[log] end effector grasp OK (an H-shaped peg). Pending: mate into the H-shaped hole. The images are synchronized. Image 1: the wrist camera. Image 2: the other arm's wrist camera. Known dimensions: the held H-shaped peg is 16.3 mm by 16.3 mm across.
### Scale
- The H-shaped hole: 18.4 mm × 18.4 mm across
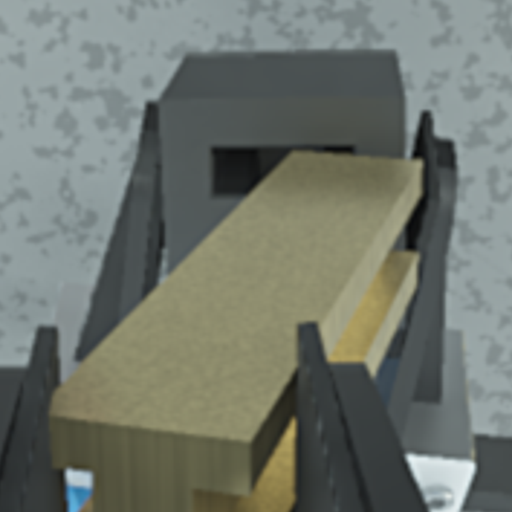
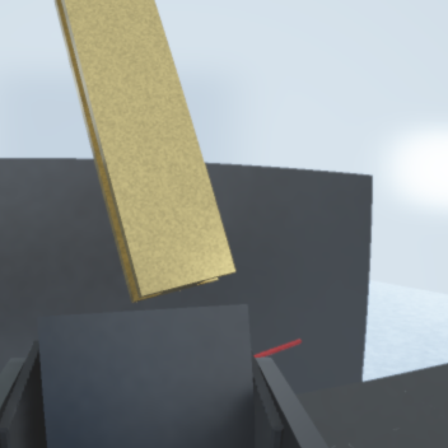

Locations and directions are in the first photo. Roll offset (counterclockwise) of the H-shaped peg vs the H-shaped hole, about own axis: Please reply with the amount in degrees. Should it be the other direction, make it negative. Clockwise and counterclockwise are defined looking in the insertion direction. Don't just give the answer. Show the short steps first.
Across its tip, its midline runs from (293, 212) to (419, 223)
Matched to the H-shaped hole, that would run from (293, 214) to (419, 221)
So it's rolled about 2° clockwise
Final answer: -2
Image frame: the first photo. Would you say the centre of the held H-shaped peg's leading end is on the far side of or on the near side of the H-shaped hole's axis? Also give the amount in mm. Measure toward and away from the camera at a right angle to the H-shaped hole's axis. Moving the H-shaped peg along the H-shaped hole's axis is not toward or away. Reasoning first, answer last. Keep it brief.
The first photo: tip at (355, 218), H-shaped hole at (284, 216)
The second photo: tip at (180, 288), H-shaped hole at (131, 314)
Let g be the gap along the axis, d the offset away from the first photo's camera, and s the offset to the right in the first photo
s ≈ 9.2 mm
In the first photo it looks -1.0 mm out along the axis: 0.31 g + 0.95 d - 0.08 s = -1.0
In the second photo it looks 4.1 mm out along the axis: 1.0 g + 0.03 d = 4.1
Solving: g = 4.1 mm, d = -1.6 mm
Final answer: Near side, 1.6 mm
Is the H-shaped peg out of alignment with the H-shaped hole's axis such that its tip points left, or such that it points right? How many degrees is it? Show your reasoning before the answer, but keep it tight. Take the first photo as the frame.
Tip at (355, 218)
50 mm back along its center line: (252, 367)
If it were straight, that would be at (358, 382)
The difference has a component of 106.5 px left
At about 10.76 px/mm, that's 106.5 / 10.76 = 9.9 mm
Its back end leans asin(9.9 / 50) = 11° that way, so its tip points right
Final answer: Right, 11 deg
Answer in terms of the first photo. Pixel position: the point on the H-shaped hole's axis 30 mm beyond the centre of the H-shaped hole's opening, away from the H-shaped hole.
(272, 298)
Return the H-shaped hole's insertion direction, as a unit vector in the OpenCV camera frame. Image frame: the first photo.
[0.07, -0.35, 0.93]
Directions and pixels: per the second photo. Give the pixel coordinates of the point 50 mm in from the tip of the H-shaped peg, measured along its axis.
(111, 40)
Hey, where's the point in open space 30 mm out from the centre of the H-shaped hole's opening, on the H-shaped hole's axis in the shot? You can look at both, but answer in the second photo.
(121, 147)
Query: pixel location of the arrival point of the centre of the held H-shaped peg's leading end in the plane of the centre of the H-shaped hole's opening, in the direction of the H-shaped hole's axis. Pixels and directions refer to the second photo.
(182, 311)
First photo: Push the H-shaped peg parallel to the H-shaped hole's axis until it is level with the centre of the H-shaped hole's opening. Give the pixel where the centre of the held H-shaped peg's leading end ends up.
(355, 208)
